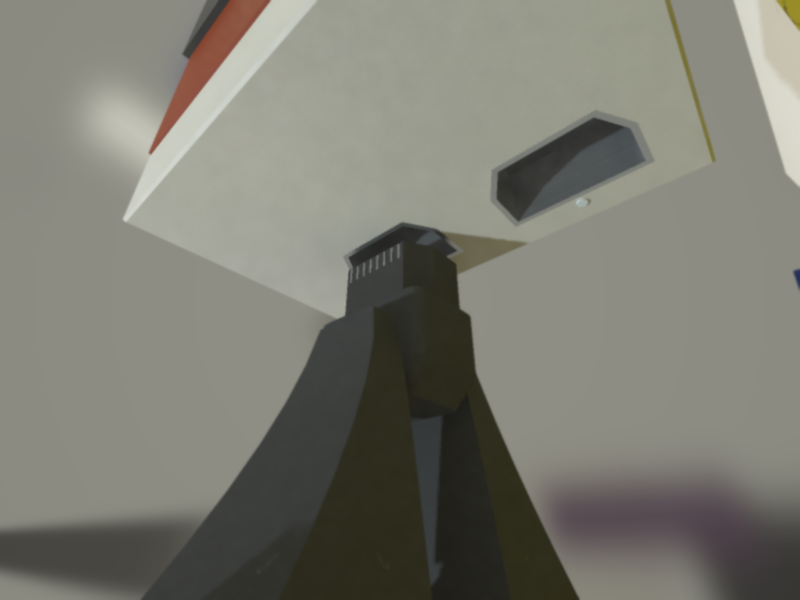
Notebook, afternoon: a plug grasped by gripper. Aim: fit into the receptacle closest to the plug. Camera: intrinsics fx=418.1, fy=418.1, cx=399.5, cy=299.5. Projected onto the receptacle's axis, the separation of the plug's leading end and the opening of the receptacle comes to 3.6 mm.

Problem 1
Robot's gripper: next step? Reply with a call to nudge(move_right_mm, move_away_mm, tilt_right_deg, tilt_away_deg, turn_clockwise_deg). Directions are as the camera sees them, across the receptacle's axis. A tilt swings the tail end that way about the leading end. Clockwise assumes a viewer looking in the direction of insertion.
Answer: nudge(0.1, 0.2, 0, 0, 0)

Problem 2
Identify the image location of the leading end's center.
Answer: [395, 269]

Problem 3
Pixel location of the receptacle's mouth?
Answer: [396, 257]

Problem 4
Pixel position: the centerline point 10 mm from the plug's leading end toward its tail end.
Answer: [395, 307]

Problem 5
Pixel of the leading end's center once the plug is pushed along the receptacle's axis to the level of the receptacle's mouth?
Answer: [395, 256]

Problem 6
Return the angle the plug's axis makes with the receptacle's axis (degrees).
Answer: 0
